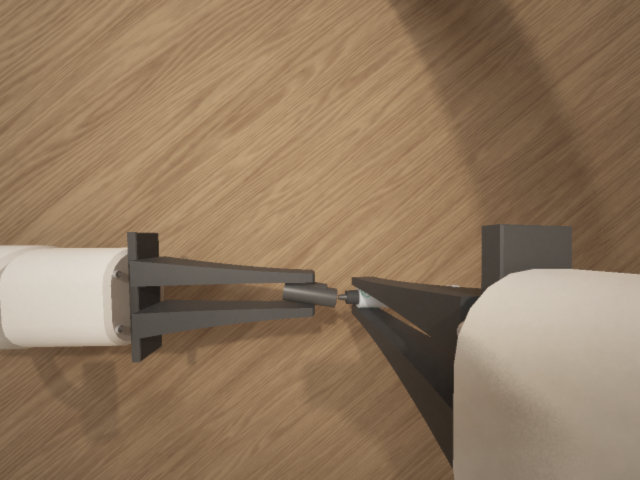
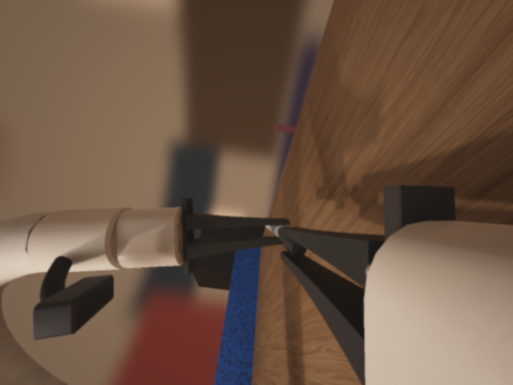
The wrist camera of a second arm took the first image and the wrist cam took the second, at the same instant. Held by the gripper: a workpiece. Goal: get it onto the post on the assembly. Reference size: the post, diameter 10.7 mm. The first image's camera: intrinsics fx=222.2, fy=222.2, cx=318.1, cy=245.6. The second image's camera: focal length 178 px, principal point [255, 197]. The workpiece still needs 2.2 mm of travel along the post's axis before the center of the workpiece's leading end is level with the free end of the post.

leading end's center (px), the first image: [335, 298]
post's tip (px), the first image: [338, 297]
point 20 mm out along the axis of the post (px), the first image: [310, 297]
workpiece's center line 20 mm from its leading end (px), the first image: [308, 293]
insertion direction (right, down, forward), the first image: [0.99, 0.01, 0.10]
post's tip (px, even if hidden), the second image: [285, 234]
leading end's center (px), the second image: [284, 234]
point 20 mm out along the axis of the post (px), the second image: [291, 238]
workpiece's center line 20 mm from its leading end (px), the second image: [291, 241]
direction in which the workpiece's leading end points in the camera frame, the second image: [-0.17, -0.13, 0.98]
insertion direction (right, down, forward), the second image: [-0.11, 0.02, 0.99]
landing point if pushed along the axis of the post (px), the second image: [284, 233]
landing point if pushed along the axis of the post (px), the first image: [338, 298]
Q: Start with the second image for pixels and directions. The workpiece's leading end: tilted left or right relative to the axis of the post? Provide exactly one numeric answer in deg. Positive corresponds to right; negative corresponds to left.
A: -3.9
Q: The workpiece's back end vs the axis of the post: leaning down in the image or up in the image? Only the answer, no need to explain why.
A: down
